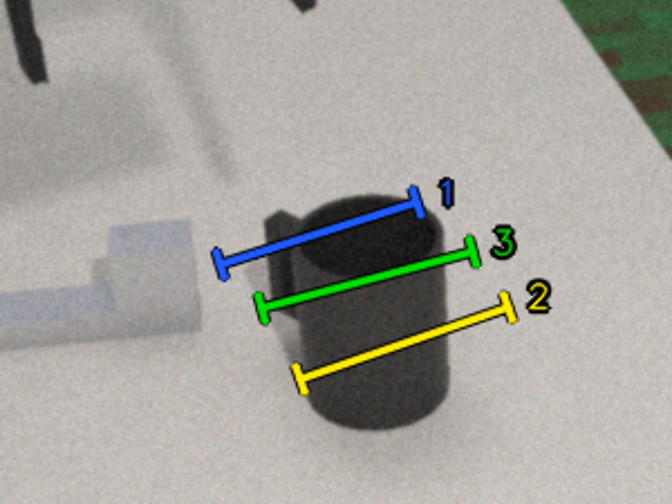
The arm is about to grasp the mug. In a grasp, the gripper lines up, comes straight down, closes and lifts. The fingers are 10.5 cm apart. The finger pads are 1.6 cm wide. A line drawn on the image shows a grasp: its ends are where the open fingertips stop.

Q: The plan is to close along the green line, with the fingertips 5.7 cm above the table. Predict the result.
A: It's held firmly, and lifts cleanly.
